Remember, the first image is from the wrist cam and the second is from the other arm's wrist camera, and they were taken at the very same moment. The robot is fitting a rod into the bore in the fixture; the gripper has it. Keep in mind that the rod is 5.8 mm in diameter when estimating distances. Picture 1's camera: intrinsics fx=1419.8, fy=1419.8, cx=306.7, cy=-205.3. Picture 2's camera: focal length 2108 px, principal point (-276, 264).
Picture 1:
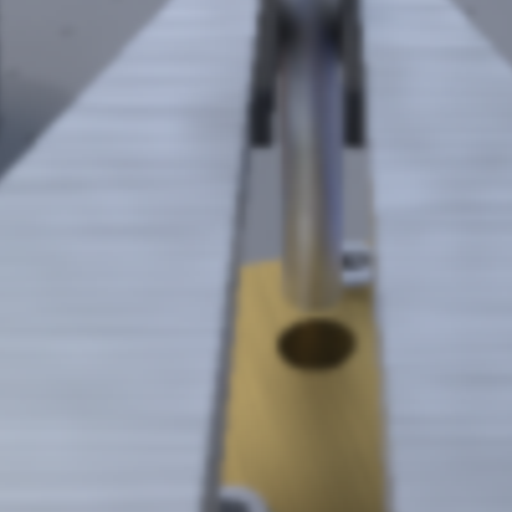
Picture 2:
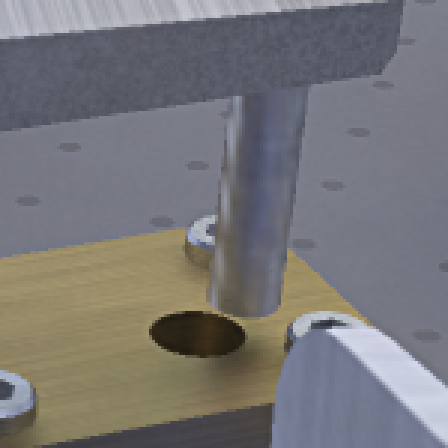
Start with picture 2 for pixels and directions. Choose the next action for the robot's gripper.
Tilt the rod's back end 2.3° left, pivoting on its tip. Shift the rod 3.4 mm left and 1.1 mm toward the camera. Then slide it straight in.
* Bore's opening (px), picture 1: (316, 344)
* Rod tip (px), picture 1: (312, 294)
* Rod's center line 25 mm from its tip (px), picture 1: (310, 58)
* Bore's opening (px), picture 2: (197, 333)
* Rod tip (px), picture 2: (243, 299)
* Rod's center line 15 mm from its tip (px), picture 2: (264, 133)
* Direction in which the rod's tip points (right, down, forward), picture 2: [0.02, 0.87, 0.50]
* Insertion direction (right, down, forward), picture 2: [0.05, 0.88, 0.46]
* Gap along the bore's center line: 2.9 mm
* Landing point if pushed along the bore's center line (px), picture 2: (241, 330)
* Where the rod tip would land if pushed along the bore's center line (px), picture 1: (314, 319)
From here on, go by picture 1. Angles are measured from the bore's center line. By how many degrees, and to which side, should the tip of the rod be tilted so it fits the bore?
2.2° to the right
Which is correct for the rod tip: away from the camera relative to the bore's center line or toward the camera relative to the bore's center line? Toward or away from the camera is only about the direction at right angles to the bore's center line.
Away
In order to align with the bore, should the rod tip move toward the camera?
Yes
